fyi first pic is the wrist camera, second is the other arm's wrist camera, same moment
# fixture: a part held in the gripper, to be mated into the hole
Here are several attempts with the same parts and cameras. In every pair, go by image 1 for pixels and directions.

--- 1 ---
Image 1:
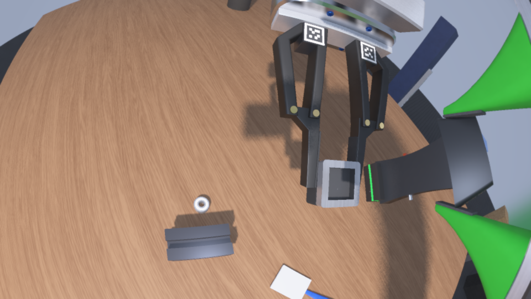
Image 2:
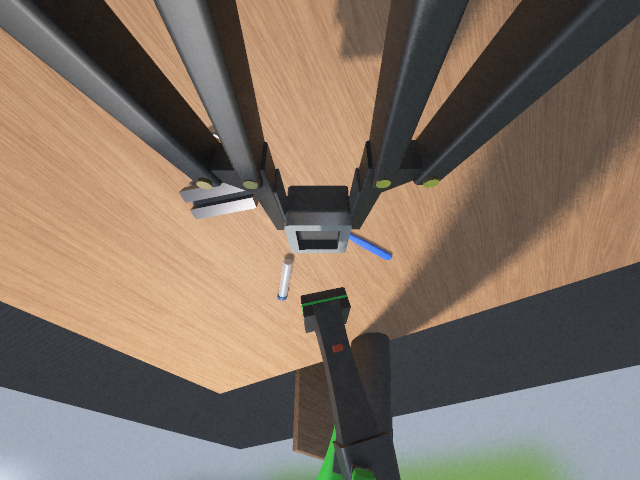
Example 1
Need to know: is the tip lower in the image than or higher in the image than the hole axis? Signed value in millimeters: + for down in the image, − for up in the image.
-0.1
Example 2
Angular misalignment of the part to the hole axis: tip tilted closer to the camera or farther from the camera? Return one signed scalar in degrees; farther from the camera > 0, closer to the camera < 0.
-13
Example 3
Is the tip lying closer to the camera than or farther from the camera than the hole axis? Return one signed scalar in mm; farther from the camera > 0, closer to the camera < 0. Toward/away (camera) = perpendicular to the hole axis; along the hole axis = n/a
1.7
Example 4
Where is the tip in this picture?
(374, 185)

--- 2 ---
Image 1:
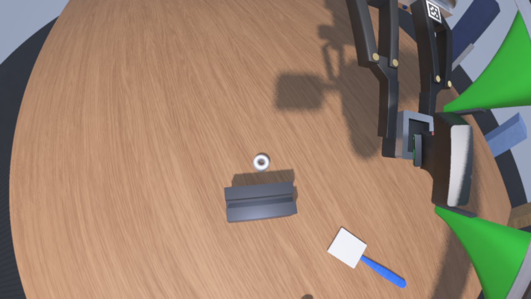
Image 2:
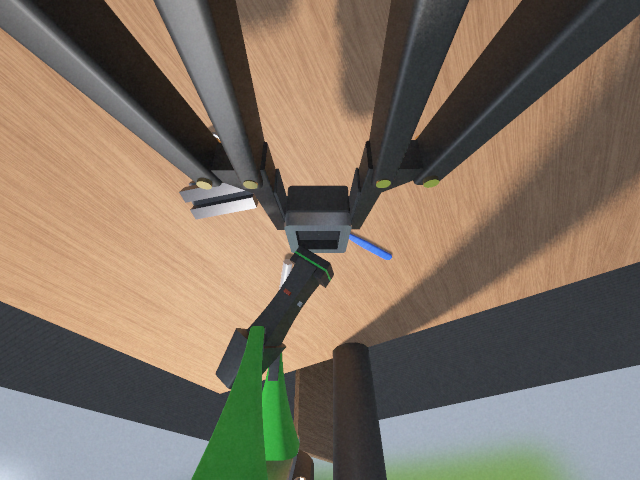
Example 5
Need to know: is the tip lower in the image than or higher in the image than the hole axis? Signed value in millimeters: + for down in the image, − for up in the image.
7.7
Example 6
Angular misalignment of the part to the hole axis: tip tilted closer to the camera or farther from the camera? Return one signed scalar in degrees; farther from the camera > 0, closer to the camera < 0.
34
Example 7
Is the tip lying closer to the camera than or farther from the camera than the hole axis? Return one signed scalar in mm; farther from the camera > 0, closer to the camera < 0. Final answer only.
-0.7
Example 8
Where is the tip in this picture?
(426, 149)
